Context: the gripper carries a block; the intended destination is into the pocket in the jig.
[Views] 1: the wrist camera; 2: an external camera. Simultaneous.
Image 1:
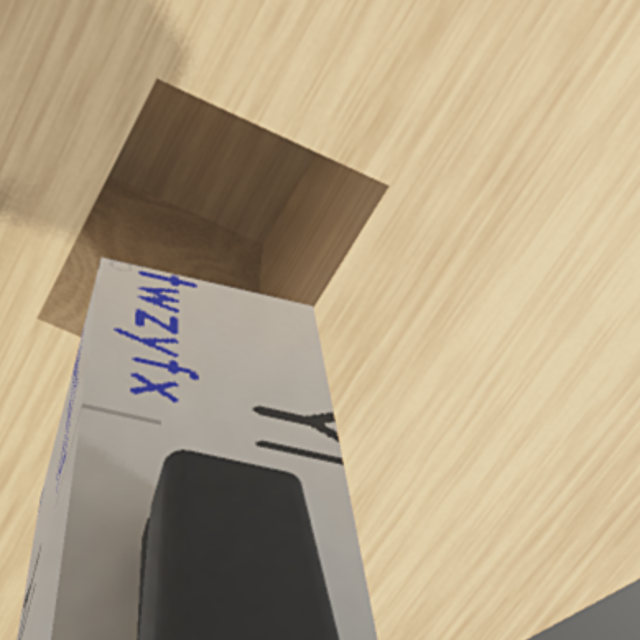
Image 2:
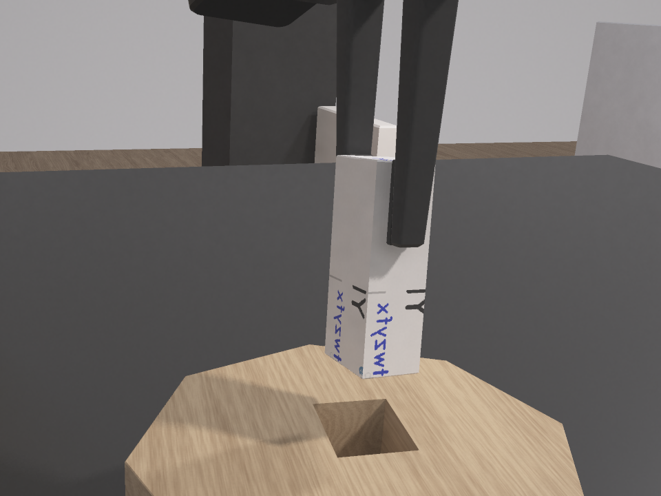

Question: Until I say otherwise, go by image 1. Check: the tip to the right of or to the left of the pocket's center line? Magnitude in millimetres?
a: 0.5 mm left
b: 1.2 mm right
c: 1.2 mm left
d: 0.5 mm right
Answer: c
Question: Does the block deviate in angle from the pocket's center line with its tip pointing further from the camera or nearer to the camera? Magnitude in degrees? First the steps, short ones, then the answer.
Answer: If it were straight, the block would be seen about 37° from end-on
It's seen about 30° from end-on
Its back end leans 37 - 30 = 7° nearer to the camera, so its tip points further from the camera
=> 7° further
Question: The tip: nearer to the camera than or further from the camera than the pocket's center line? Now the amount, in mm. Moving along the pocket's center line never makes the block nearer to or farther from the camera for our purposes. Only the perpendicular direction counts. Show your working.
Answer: Image 1: tip at (173, 401), pocket at (206, 254)
Image 2: tip at (370, 363), pocket at (363, 426)
Let g be the gap along the axis, d the offset away from image 1's camera, and s the offset to the right in image 1
s ≈ -1.2 mm
In image 1 it looks 15.1 mm out along the axis: 0.52 g + 0.86 d + 0.01 s = 15.1
In image 2 it looks 20.7 mm out along the axis: 0.86 g - 0.4 d + 0.31 s = 20.7
Solving: g = 25.5 mm, d = 2.2 mm
=> 2.2 mm further
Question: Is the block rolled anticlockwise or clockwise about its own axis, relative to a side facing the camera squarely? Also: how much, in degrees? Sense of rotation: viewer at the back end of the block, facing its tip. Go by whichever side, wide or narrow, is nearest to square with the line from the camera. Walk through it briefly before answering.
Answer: Across its tip, its midline runs from (75, 379) to (269, 423)
Square to the camera, that would run from (72, 400) to (273, 402)
So it's rolled about 13° clockwise
=> 13° clockwise
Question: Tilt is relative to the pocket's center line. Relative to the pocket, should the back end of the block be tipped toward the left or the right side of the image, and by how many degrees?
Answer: Toward the left side, 4 degrees
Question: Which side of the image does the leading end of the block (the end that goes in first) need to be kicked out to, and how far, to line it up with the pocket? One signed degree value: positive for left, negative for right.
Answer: -4°
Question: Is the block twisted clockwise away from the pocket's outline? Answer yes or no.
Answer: No
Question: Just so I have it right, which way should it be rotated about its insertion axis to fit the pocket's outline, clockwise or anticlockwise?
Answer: Clockwise
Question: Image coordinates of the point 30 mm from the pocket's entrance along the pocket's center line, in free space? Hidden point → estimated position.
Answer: (183, 412)
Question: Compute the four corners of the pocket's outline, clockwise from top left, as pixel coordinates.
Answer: (156, 78), (389, 185), (250, 410), (36, 318)
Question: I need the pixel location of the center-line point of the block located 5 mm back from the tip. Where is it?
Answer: (172, 427)
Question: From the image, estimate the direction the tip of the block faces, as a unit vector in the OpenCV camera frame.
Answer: [0.00, -0.37, 0.93]
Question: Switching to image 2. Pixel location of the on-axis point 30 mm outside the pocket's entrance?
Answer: (370, 348)
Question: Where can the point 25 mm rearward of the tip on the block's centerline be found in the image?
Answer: (375, 292)
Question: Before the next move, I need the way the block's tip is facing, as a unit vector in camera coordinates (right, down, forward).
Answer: [-0.06, 0.99, 0.16]
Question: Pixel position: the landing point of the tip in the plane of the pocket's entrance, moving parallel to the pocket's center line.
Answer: (364, 429)
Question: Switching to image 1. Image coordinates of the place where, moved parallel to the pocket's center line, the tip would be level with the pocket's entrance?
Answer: (193, 269)
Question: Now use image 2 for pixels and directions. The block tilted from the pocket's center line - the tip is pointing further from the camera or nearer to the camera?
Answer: nearer
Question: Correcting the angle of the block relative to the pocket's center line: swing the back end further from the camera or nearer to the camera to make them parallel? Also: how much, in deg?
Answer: 8° nearer
